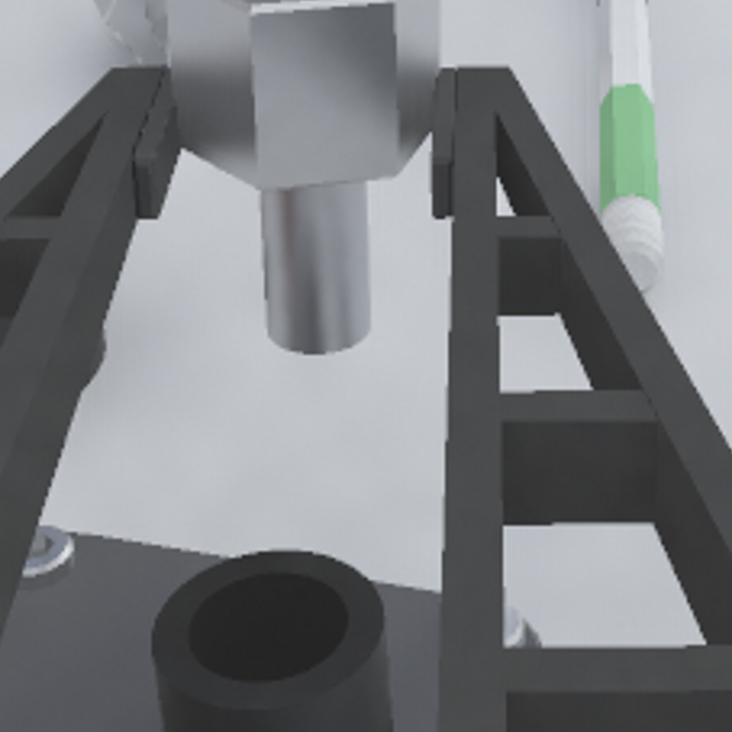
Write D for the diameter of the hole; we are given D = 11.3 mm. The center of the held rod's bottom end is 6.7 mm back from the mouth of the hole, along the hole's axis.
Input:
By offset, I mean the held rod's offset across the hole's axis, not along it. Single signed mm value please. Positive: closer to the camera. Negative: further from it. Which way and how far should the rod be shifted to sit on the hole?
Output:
27.4
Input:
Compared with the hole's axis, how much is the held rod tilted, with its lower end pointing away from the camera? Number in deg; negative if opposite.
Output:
-1
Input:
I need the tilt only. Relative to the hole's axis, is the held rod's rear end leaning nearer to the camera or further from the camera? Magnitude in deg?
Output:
further, 1°
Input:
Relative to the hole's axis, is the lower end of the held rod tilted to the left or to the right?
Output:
left
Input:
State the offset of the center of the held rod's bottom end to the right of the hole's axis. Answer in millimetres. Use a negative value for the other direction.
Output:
6.0
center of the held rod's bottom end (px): (319, 326)
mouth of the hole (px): (268, 625)
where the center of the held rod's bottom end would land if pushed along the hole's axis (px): (325, 394)
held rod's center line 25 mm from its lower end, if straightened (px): (294, 50)
